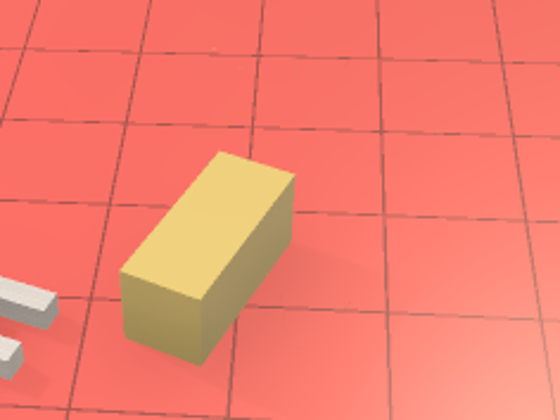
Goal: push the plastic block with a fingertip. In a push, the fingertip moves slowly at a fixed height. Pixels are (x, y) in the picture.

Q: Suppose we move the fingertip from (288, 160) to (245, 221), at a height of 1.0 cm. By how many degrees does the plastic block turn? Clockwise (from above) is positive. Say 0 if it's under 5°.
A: 0
